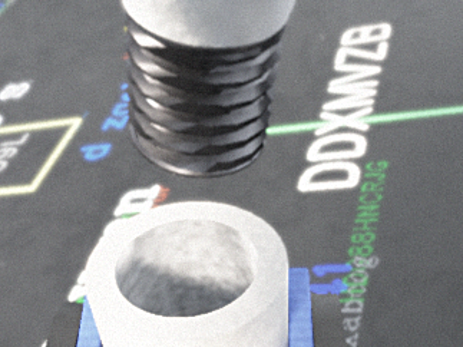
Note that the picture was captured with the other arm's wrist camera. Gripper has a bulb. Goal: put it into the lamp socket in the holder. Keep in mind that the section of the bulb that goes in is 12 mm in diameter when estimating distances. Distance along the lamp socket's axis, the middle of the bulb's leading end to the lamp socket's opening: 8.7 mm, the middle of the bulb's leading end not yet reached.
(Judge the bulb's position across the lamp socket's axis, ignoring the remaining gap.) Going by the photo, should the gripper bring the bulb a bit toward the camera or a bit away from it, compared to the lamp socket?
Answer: A bit toward the camera, 6.5 mm.
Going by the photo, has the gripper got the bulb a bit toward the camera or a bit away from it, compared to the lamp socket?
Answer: A bit away from the camera, 6.5 mm.
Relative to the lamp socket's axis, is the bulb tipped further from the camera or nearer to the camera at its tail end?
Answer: Nearer
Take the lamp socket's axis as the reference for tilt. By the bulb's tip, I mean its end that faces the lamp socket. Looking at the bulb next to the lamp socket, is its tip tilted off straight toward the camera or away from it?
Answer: Its tip is tilted off away from the camera.
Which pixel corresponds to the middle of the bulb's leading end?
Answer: x=197, y=135
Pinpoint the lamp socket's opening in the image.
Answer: x=186, y=265
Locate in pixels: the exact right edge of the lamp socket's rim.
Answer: x=257, y=255
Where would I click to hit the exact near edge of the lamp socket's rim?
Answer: x=192, y=316
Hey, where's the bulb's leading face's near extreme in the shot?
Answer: x=203, y=181
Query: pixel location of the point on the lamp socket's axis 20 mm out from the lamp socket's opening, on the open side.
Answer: x=150, y=44
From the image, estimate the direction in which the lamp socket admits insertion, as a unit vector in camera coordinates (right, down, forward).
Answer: [0.06, 0.65, 0.75]
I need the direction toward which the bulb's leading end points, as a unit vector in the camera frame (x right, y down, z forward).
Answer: [-0.10, 0.57, 0.82]
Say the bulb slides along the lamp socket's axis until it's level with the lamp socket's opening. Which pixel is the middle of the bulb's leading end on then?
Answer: x=207, y=215
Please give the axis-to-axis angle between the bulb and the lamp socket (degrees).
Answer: 11 degrees
